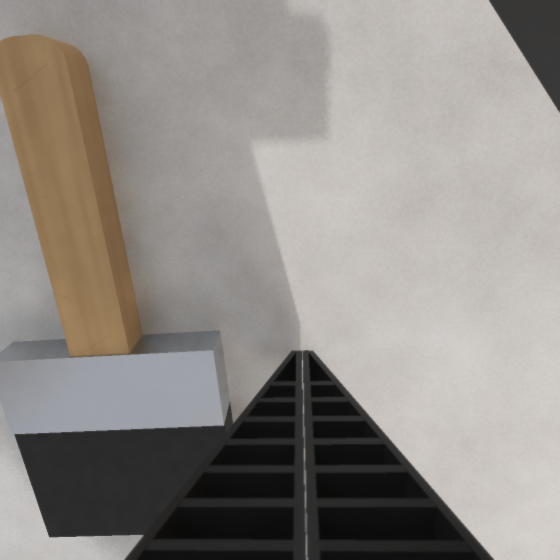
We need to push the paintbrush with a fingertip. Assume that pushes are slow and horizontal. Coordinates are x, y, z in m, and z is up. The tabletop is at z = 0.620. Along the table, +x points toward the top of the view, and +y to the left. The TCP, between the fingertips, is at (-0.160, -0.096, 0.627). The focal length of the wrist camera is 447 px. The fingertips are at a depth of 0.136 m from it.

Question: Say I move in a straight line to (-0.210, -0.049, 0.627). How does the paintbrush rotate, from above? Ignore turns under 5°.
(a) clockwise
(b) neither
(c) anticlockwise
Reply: a
